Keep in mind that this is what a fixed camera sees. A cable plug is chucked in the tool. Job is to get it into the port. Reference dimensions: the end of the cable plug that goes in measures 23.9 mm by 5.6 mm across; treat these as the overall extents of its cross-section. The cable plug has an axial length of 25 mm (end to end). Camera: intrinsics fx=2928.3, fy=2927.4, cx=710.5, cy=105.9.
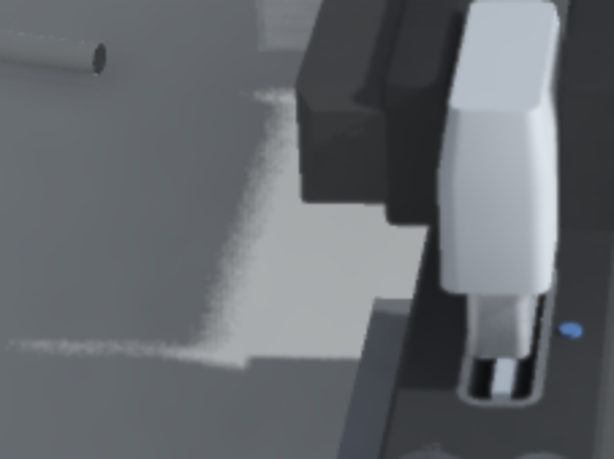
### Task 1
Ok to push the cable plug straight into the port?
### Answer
Yes. It's lined up and straight, so slide it straight in.

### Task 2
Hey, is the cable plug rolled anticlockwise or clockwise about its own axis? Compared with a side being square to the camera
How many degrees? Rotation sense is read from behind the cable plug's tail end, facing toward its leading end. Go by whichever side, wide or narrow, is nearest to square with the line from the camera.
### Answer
clockwise, 5°

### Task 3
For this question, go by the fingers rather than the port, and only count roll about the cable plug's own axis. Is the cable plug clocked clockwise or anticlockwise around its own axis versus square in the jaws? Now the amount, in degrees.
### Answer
0°

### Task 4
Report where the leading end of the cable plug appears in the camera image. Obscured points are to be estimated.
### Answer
[508, 292]

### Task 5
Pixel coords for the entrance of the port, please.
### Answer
[509, 331]

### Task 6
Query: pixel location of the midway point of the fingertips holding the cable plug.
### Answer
[502, 158]

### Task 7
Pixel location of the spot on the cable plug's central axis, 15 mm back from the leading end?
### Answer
[506, 152]

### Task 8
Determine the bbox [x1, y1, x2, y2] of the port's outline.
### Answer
[467, 266, 548, 401]

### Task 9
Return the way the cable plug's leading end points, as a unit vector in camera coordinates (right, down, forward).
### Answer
[-0.02, 0.89, 0.46]

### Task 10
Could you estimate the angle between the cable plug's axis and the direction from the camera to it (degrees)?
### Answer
59°

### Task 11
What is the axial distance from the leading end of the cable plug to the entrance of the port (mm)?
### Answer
4 mm

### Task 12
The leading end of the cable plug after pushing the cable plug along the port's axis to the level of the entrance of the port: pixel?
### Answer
[509, 331]
